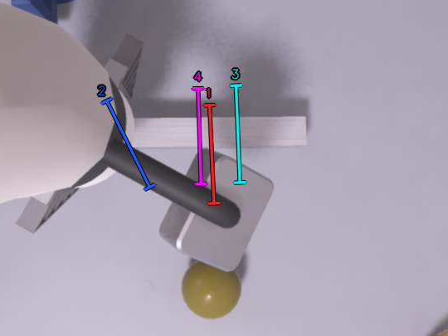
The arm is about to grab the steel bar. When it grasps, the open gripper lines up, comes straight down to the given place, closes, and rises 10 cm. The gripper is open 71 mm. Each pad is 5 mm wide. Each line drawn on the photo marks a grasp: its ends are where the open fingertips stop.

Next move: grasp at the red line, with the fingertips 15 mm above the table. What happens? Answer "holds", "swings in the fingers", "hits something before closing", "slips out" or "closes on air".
holds
